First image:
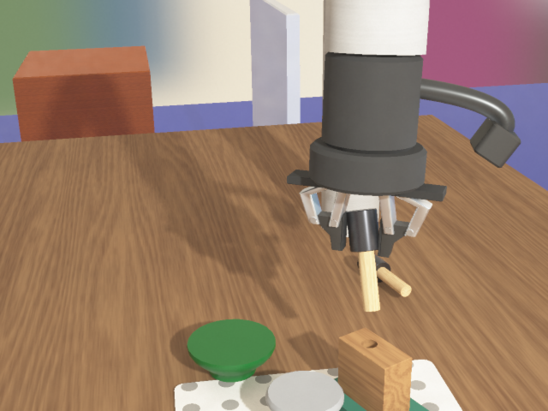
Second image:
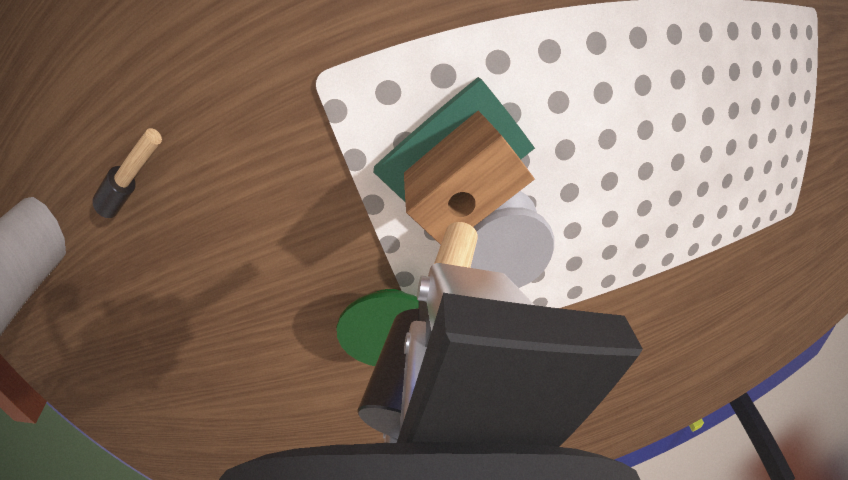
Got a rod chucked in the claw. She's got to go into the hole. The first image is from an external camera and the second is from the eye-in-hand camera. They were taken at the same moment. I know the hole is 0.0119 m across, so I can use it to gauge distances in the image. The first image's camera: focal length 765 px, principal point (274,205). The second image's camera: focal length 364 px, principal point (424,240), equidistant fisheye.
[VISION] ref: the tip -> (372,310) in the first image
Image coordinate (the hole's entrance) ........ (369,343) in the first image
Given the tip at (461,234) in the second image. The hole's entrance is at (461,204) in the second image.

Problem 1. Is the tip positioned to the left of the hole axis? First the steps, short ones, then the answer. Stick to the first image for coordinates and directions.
Tip at (372,310), hole at (369,343)
Gap along the axis ≈ 25.4 mm
Pushed straight in, it lands at (370,340)
Its miss has a component of 1.6 px right
Scale that way ≈ 1.39 px/mm
Offset = 1.6 / 1.39 = 1.2 mm
Final answer: no

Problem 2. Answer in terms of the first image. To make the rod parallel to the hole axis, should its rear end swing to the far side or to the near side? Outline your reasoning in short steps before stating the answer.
If it were straight, the rod would be seen about 61° from end-on
It's seen about 80° from end-on
Its rear end leans 80 - 61 = 19° to the far side, so its tip points to the near side
Final answer: near side

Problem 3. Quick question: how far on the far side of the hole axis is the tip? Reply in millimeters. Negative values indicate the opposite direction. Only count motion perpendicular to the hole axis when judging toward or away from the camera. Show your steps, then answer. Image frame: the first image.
The first image: tip at (372,310), hole at (369,343)
The second image: tip at (461,234), hole at (461,204)
Let g be the gap along the axis, d the offset away from the first image's camera, and s the offset to the right in the first image
s ≈ 1.1 mm
In the first image it looks 23.9 mm out along the axis: 0.85 g + 0.52 d = 23.9
In the second image it looks -3.6 mm across the axis (right is positive): -0.94 d + 0.34 s = -3.6
Solving: g = 25.5 mm, d = 4.2 mm
Final answer: 4.2
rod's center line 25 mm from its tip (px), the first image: (368,275)
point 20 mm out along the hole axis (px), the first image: (370,319)
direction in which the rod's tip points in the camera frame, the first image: [0.11, 0.99, 0.02]
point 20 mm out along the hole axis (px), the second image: (470,229)
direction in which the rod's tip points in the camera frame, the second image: [0.26, -0.64, 0.72]
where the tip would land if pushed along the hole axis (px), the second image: (451,202)
